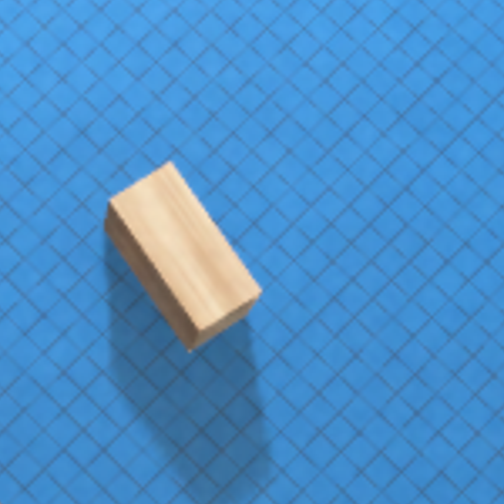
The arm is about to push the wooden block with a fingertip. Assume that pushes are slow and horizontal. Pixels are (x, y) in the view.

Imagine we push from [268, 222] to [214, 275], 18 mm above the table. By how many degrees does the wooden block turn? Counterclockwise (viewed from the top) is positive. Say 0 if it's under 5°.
-34
